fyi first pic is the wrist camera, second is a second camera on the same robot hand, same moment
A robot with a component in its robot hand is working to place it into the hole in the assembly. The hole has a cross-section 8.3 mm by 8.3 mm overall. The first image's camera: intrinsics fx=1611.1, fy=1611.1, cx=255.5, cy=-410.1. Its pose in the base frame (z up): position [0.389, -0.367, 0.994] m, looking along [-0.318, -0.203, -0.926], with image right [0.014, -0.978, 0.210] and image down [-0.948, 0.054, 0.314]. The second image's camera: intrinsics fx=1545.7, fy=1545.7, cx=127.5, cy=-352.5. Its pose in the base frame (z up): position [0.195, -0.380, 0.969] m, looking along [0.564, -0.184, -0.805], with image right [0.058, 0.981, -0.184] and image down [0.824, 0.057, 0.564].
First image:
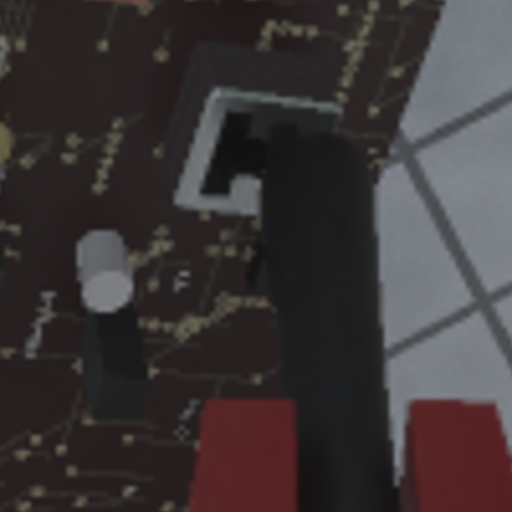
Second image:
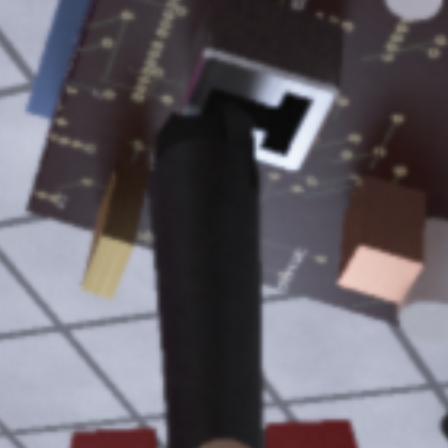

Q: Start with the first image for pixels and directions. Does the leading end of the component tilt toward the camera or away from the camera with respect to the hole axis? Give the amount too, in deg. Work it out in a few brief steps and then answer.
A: If it were straight, the component would be seen about 40° from end-on
It's seen about 37° from end-on
Its back end leans 40 - 37 = 3° toward the camera, so its leading end points away from the camera
Final answer: Away, 3°
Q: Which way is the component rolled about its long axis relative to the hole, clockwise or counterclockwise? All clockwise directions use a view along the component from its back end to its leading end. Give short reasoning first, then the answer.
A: Across its leading end, its midline runs from (281, 145) to (342, 149)
Matched to the hole, that would run from (282, 140) to (341, 154)
So it's rolled about 12° counterclockwise
Final answer: Counterclockwise
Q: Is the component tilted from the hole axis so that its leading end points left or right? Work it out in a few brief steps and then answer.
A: Leading end at (311, 147)
30 mm back along its center line: (340, 440)
If it were straight, that would be at (421, 435)
The difference has a component of 78.6 px left
At about 15.28 px/mm, that's 78.6 / 15.28 = 5.1 mm
Its back end leans asin(5.1 / 30) = 10° that way, so its leading end points right
Final answer: Right
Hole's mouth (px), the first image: (259, 159)
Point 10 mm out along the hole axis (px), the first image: (286, 241)
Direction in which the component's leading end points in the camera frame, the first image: [-0.03, -0.31, 0.95]
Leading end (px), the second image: (201, 121)
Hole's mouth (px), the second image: (253, 114)
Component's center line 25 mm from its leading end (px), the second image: (214, 408)
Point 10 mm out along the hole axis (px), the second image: (238, 216)
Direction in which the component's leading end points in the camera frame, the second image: [0.00, -0.57, 0.82]
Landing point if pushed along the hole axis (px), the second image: (202, 116)
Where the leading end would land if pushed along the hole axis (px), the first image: (310, 143)
